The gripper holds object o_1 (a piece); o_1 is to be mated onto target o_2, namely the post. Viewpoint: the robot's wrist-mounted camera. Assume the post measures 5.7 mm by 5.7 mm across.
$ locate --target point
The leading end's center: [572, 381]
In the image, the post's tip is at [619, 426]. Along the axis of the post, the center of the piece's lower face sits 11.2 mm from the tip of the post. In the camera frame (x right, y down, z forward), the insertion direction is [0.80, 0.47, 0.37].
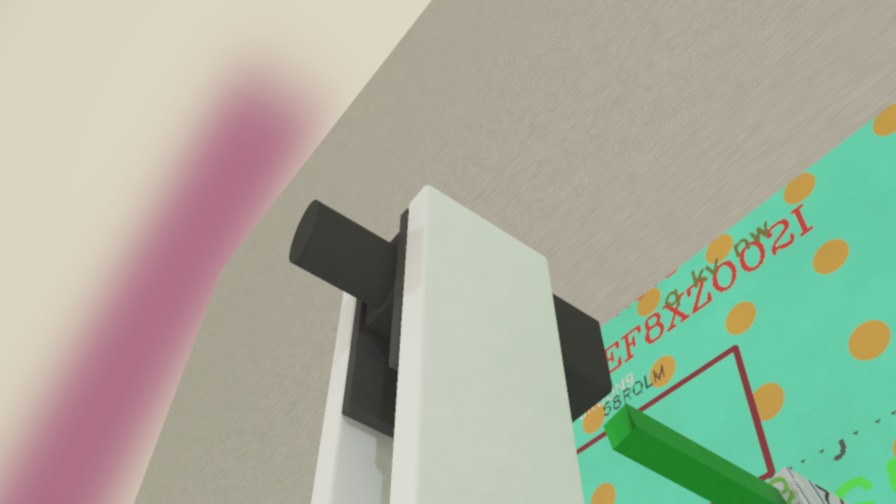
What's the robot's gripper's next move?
Turn the piece 10° counterclockwise, as seen from its rear end. Shift the piece 2.6 mm down in the image and 1.2 mm towards the camera. Then slide it straight on.
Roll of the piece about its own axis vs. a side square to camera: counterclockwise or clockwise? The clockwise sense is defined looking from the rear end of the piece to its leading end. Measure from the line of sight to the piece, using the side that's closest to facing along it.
clockwise
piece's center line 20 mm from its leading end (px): [473, 325]
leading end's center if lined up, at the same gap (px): [568, 398]
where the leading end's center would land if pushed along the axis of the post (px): [622, 410]
